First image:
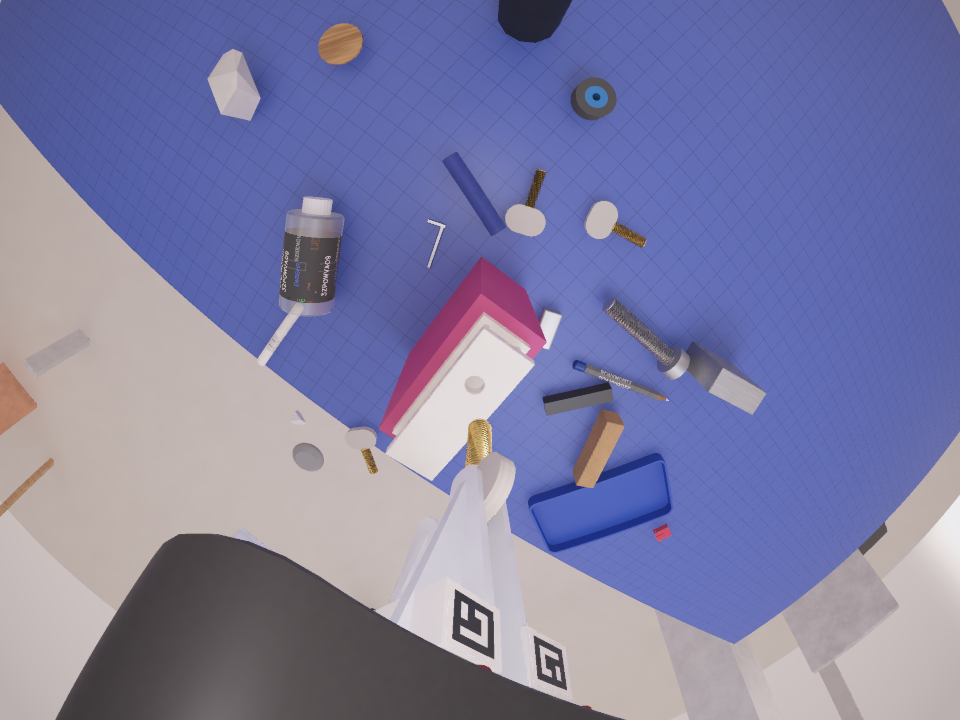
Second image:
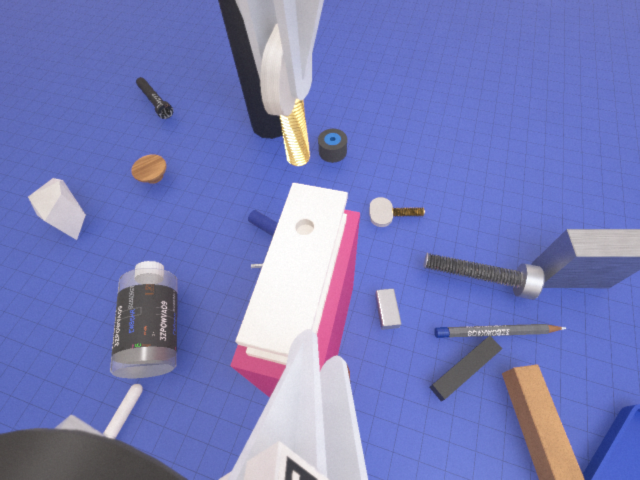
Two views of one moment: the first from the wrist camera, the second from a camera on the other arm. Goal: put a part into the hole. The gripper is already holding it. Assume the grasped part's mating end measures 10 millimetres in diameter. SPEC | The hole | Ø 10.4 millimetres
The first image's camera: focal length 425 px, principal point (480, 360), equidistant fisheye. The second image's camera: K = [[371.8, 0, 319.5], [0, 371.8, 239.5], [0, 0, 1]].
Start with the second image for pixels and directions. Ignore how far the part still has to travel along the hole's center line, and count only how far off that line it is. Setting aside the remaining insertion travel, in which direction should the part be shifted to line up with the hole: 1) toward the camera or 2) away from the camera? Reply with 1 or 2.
1
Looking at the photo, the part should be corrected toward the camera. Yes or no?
Yes
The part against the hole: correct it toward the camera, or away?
toward the camera
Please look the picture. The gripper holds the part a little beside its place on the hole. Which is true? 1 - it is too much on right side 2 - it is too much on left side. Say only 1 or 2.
1
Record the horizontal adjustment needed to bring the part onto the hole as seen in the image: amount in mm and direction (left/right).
1.8 mm left
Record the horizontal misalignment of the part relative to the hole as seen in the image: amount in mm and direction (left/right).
1.8 mm right
